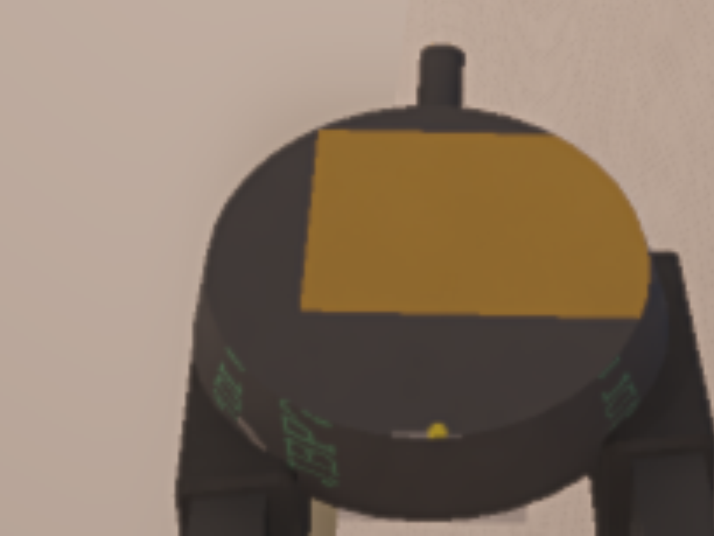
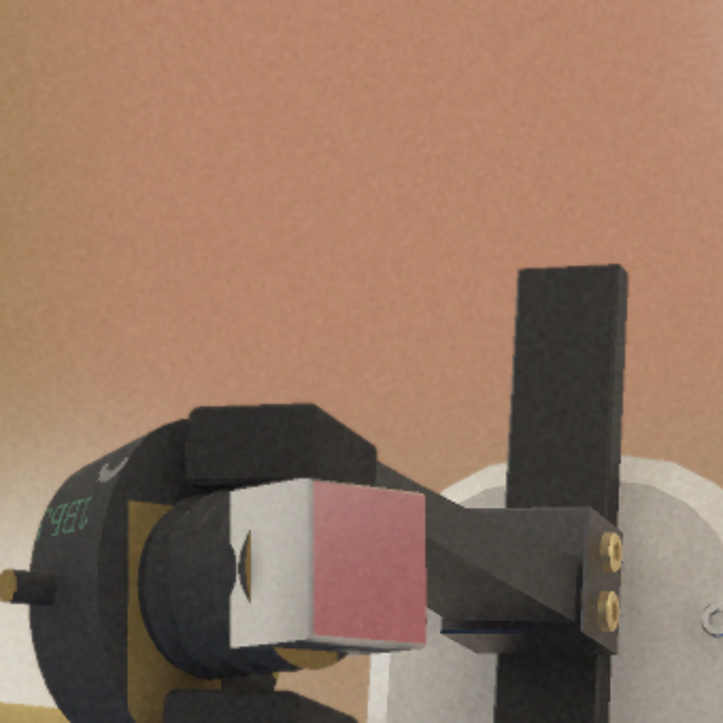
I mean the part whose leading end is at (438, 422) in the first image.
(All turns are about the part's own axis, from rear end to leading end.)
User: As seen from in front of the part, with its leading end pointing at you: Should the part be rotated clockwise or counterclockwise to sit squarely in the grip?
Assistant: clockwise

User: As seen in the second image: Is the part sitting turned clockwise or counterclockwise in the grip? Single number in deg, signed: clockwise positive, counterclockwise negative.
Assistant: -5.8
